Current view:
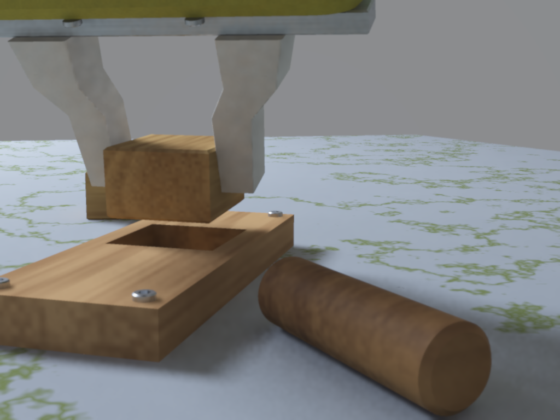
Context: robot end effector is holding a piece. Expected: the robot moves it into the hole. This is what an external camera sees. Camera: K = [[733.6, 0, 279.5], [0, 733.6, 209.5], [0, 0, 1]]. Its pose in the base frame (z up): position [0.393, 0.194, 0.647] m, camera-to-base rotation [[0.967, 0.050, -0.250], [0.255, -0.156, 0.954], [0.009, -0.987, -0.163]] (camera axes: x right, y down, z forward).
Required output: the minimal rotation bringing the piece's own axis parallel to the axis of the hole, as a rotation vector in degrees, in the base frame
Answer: [-4, 0, 0]

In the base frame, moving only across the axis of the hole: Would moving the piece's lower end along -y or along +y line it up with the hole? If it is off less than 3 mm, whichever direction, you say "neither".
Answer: -y

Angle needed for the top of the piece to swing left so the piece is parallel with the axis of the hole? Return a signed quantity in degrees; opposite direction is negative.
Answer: -1

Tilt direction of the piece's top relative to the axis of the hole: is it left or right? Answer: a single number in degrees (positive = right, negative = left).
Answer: -1

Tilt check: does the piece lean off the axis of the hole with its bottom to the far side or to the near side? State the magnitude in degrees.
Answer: 3° to the far side

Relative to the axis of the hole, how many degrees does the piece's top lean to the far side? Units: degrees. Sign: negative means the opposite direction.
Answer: -3

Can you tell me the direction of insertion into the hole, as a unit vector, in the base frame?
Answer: [0.00, 0.00, -1.00]

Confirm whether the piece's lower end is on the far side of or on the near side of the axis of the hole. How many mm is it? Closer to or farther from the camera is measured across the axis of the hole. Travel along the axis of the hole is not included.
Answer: 5 mm to the far side

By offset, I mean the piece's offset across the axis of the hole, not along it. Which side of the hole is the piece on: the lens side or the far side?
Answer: the far side

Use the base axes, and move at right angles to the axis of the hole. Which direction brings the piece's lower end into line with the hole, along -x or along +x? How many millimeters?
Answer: 2 mm +x

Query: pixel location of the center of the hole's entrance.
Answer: (179, 236)

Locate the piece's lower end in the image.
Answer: (179, 209)

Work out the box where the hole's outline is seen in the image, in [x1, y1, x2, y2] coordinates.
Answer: [104, 223, 247, 250]

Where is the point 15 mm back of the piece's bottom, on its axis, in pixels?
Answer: (177, 160)

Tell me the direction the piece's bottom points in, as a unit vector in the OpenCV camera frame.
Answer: [0.01, 0.97, 0.22]

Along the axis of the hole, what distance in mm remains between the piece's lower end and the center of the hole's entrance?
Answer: 7 mm

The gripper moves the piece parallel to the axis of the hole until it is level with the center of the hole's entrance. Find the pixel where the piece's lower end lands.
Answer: (179, 233)

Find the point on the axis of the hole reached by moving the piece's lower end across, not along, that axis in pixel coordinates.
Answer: (179, 211)

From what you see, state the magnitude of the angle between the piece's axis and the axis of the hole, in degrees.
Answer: 4
